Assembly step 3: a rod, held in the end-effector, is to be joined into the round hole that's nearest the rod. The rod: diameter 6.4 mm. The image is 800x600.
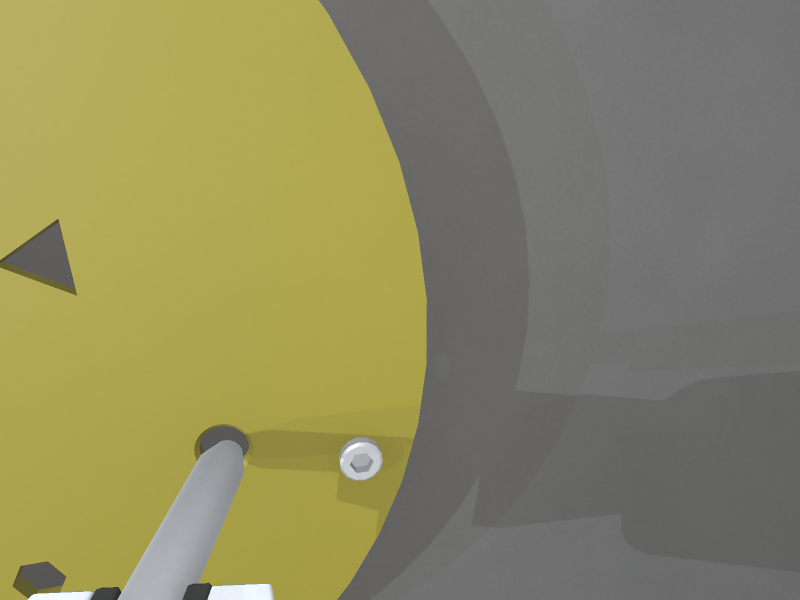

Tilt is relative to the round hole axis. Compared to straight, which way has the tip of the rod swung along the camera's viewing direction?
Toward the camera

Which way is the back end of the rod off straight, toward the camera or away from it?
Away from the camera, by 5°.

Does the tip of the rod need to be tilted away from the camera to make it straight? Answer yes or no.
yes

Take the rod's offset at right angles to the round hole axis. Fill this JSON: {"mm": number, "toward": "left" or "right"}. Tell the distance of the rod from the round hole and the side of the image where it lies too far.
{"mm": 0.7, "toward": "right"}

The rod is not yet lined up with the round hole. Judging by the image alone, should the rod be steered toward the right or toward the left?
Toward the left

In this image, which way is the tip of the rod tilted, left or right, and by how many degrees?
Right, 7 degrees

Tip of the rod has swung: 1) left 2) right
2
